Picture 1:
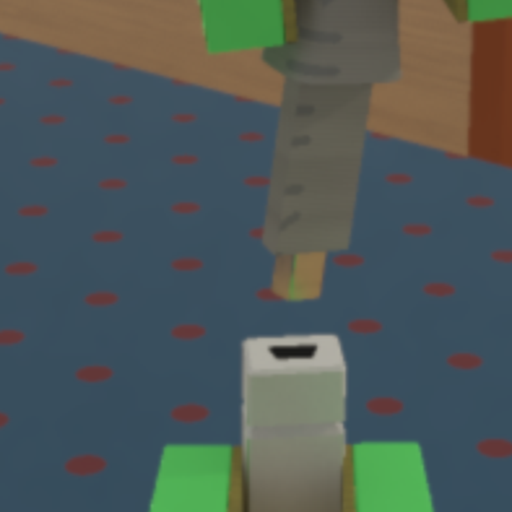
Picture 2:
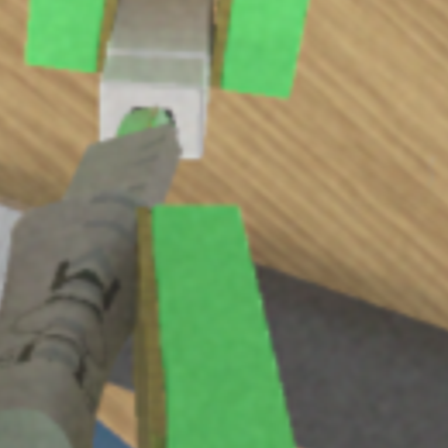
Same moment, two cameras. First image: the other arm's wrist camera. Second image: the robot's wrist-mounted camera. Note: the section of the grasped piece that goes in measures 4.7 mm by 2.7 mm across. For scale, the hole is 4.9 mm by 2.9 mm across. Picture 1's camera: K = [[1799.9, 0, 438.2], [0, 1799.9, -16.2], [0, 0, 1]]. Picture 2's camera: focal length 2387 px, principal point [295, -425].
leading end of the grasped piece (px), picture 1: [298, 293]
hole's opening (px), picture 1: [293, 352]
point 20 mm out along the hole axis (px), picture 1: [296, 158]
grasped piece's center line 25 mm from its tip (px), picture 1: [334, 39]
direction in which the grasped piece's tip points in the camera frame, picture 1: [-0.15, 0.96, 0.23]
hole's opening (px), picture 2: [151, 122]
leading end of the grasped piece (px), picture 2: [146, 122]
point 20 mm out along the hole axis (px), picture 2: [134, 234]
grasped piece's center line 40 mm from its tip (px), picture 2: [37, 381]
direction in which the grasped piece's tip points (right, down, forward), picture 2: [0.13, -0.23, 0.96]
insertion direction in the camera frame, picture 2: [0.01, -0.23, 0.97]
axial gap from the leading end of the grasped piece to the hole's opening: 8.0 mm
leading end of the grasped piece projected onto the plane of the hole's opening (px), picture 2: [152, 81]
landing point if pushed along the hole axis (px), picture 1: [297, 371]
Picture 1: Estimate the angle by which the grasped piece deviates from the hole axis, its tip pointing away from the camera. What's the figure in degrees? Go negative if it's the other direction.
-1
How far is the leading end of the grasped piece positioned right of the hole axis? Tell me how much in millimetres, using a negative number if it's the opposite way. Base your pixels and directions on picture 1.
0.4
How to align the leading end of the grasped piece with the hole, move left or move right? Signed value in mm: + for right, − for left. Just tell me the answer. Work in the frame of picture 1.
-0.4
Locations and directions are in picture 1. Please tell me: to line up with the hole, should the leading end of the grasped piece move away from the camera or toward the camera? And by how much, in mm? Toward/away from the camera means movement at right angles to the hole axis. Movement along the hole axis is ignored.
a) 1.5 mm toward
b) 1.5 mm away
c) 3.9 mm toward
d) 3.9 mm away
d
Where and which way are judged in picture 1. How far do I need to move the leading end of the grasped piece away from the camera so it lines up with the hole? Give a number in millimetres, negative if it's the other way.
3.9
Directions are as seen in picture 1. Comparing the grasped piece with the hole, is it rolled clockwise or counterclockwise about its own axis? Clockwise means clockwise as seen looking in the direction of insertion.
counterclockwise
